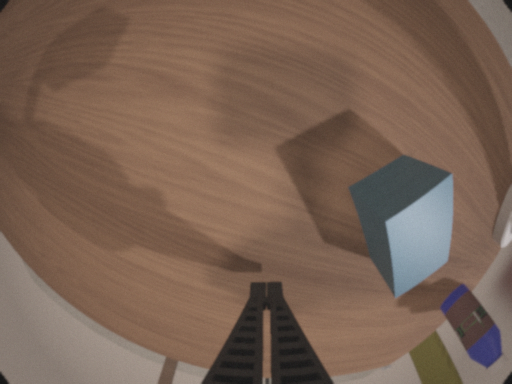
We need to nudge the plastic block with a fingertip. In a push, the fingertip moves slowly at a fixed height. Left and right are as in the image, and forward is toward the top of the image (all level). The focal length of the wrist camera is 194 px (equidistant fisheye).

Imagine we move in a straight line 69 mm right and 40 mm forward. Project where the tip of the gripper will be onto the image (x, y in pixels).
(393, 222)

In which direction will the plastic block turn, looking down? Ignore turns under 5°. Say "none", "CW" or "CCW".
none

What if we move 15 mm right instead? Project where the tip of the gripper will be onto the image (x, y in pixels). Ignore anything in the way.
(293, 285)

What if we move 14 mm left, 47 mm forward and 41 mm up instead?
(220, 282)
